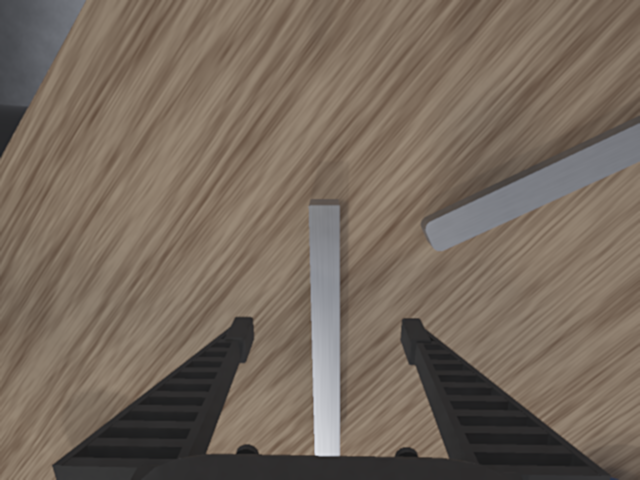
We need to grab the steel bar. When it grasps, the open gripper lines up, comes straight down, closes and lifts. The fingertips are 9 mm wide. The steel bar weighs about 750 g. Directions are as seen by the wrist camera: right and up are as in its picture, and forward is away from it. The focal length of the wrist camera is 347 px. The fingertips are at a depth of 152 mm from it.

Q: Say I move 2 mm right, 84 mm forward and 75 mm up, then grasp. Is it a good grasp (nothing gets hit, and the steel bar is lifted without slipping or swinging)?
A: No

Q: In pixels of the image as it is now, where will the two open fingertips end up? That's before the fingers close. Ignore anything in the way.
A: [280, 187] and [374, 187]

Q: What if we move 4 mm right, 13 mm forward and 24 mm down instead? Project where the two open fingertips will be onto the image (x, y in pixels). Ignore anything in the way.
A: [268, 370] and [403, 372]

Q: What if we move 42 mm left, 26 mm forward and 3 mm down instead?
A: [181, 320] and [305, 321]

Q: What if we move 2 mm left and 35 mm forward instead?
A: [262, 311] and [381, 312]

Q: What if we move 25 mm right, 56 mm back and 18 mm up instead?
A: [306, 316] and [540, 318]

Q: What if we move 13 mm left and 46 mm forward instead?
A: [245, 307] and [358, 308]

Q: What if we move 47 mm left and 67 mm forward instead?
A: [199, 301] and [300, 302]

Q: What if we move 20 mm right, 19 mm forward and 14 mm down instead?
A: [302, 347] and [433, 349]
